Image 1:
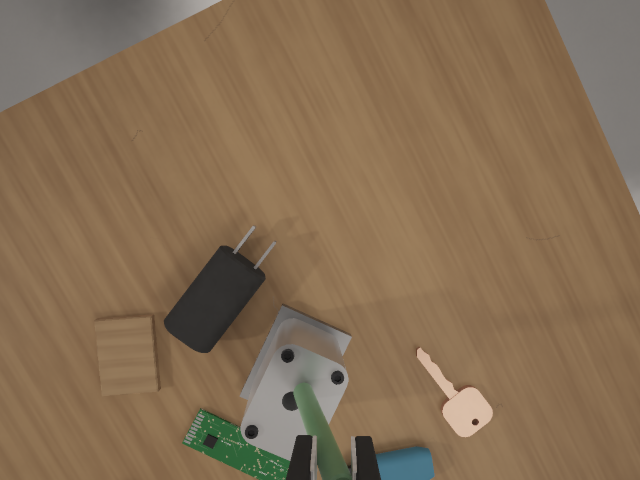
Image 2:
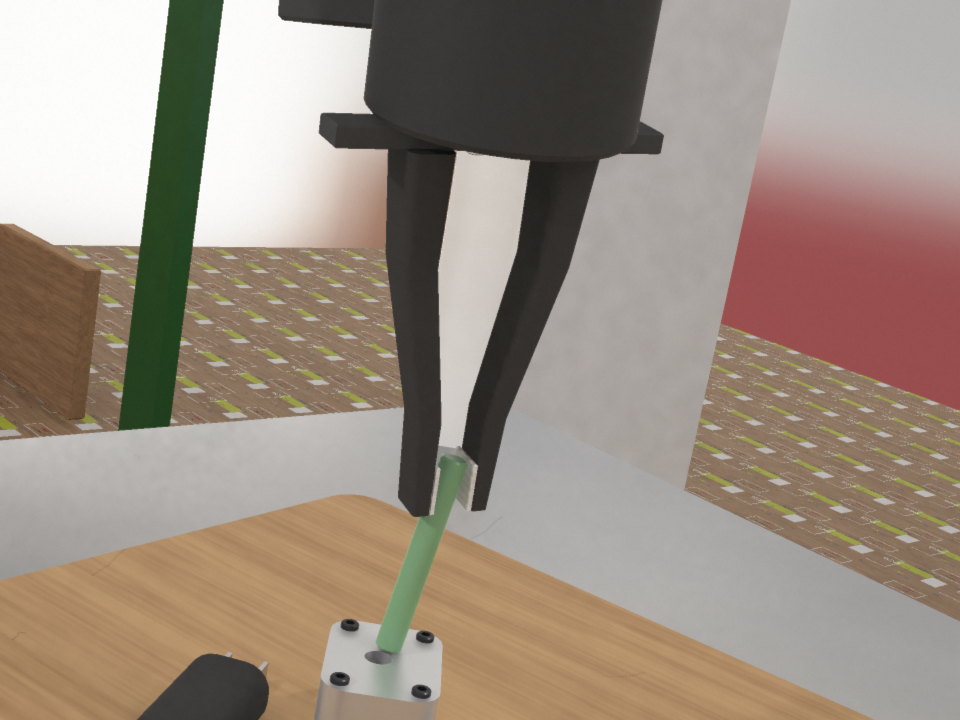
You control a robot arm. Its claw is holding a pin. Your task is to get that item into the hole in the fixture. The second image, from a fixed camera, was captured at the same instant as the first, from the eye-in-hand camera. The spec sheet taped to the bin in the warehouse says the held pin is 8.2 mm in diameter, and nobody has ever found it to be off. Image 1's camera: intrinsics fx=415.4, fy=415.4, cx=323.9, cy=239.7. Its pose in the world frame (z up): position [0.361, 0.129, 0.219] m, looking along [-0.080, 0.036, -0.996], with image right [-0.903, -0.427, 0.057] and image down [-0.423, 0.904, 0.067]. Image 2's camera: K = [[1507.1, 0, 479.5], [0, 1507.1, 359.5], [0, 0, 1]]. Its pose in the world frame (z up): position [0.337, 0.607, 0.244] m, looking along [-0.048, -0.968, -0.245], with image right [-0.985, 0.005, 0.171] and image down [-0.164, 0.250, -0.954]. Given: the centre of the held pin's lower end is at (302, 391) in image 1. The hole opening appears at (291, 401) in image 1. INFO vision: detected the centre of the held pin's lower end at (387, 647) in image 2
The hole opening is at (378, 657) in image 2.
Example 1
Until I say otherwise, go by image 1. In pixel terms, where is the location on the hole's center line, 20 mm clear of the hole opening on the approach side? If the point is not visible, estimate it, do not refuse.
(290, 425)
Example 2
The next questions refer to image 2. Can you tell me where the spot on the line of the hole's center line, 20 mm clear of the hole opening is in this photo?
(389, 594)
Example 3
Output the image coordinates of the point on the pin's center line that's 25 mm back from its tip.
(414, 571)
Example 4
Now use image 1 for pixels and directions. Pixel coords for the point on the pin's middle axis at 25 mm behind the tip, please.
(314, 421)
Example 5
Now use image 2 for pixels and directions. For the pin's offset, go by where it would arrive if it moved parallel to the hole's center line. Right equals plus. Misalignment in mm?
2.2 mm
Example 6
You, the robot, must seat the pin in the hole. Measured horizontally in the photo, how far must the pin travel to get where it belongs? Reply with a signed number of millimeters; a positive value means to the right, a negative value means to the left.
-2.2 mm
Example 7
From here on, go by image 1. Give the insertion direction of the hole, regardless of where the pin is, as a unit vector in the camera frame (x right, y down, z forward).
[-0.06, -0.07, 1.00]
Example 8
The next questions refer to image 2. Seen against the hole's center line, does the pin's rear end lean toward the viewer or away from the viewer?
Away
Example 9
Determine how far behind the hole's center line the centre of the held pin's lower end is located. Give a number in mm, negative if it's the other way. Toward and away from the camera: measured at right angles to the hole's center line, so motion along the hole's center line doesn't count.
6.1
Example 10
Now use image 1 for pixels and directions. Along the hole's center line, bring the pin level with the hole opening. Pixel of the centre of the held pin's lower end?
(302, 390)
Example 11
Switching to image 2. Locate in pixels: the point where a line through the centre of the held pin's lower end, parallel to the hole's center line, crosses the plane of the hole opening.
(387, 649)
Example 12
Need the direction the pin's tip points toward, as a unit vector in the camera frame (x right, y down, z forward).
[-0.33, 0.93, 0.19]
